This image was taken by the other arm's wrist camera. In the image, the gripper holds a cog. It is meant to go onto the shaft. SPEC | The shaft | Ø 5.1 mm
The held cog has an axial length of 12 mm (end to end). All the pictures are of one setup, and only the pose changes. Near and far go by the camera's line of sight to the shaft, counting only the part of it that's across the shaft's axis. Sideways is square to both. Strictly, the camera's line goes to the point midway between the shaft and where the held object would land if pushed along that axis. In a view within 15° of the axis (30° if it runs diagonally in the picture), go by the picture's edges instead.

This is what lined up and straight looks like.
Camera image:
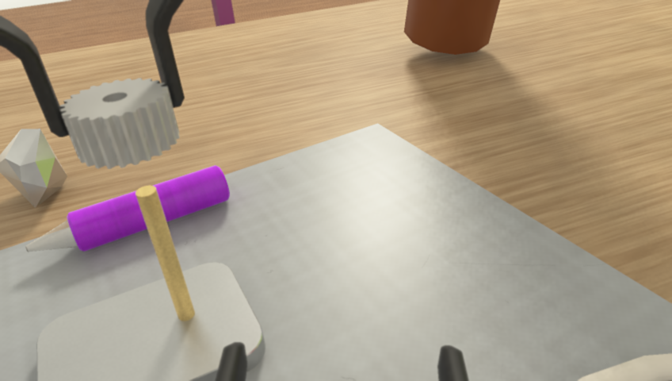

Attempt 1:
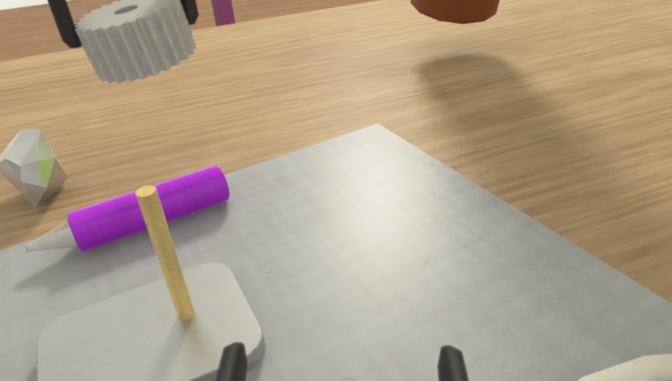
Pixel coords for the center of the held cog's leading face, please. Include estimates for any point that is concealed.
(148, 60)

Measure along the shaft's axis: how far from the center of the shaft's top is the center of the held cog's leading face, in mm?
30.7 mm

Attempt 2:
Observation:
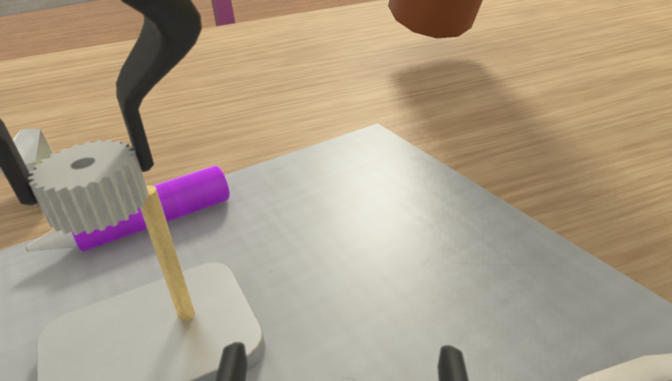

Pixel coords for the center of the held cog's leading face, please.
(99, 205)

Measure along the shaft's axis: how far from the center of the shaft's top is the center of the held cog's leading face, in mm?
0.2 mm

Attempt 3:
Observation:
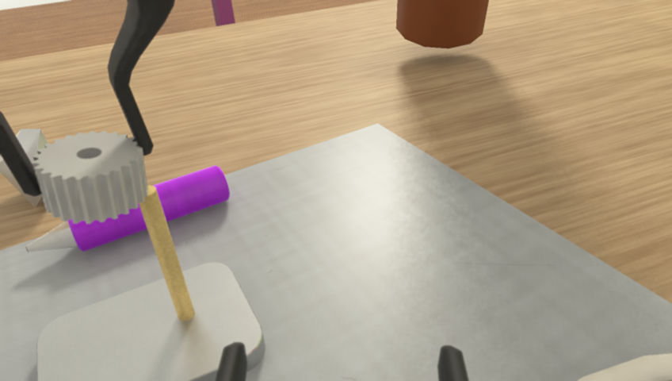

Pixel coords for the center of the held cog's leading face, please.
(98, 195)

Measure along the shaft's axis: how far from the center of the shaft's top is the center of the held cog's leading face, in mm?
1.8 mm

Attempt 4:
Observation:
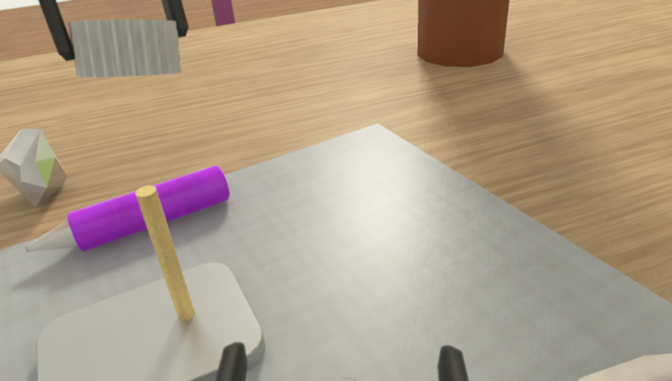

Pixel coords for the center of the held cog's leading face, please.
(131, 74)

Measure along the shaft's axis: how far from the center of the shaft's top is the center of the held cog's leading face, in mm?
27.2 mm

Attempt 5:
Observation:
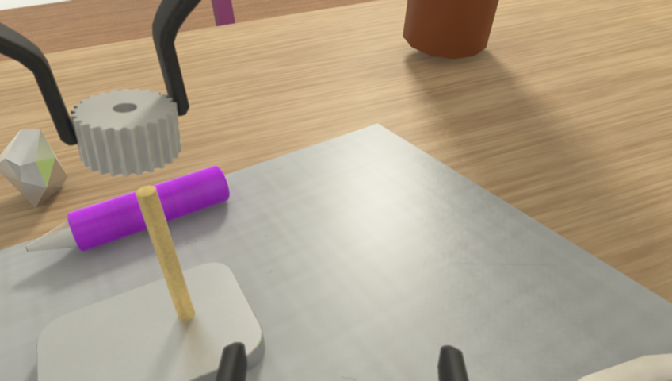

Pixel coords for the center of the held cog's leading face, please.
(132, 151)

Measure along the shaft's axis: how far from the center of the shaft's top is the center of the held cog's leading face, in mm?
9.8 mm

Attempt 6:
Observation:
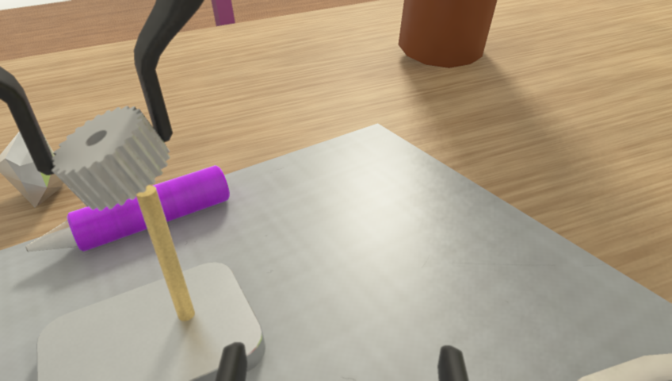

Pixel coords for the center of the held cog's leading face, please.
(127, 174)

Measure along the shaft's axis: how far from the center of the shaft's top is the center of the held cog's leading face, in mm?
6.2 mm

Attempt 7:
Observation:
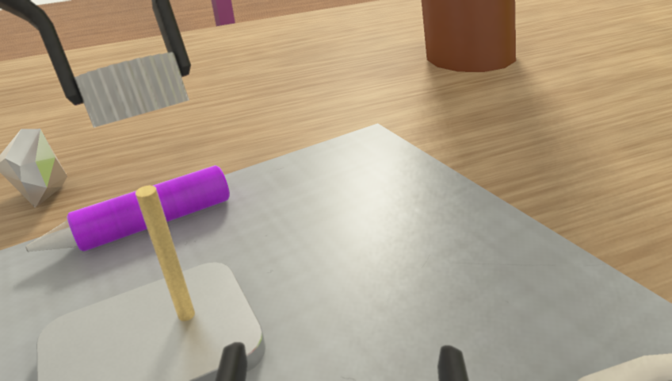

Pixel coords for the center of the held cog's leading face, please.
(142, 113)

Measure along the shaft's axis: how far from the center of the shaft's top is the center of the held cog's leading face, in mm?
17.9 mm
